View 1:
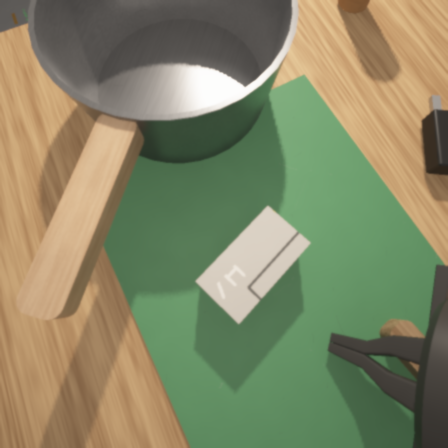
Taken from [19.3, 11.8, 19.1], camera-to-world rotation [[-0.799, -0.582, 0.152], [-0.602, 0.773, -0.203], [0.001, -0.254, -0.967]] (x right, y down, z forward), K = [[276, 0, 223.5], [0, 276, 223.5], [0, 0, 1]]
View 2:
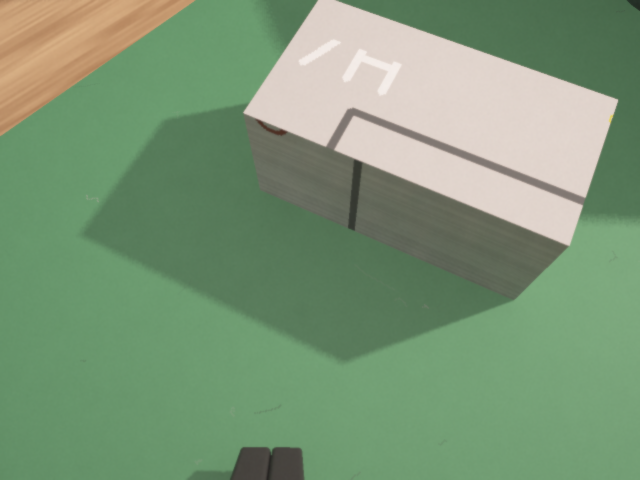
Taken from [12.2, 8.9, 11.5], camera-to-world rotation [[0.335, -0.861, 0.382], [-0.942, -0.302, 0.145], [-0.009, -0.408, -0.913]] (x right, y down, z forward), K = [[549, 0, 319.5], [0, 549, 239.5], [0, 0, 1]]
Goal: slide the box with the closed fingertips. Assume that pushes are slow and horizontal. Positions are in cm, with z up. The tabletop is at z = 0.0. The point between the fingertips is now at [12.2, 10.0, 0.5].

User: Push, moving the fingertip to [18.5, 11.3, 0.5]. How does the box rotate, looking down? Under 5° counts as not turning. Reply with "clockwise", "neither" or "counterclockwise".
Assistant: clockwise

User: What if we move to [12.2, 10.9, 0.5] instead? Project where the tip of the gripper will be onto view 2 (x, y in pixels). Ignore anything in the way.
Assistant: [226, 450]

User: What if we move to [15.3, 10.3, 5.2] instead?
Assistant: [307, 199]

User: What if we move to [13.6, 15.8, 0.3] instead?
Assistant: [45, 299]
